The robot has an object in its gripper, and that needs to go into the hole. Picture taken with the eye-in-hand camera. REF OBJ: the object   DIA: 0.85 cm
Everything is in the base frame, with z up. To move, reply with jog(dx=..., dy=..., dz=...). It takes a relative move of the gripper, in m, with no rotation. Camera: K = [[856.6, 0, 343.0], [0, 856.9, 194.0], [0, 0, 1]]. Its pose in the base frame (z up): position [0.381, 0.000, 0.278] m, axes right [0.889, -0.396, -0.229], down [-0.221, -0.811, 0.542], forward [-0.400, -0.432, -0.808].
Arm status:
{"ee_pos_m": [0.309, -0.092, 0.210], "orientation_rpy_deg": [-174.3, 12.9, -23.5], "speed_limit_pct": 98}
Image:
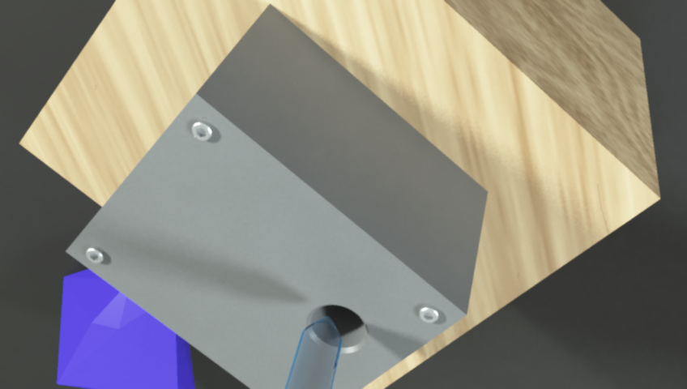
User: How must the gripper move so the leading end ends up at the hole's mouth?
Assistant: jog(dx=-0.002, dy=-0.006, dz=-0.005)
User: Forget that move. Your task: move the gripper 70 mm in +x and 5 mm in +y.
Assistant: jog(dx=0.070, dy=0.005, dz=0.000)
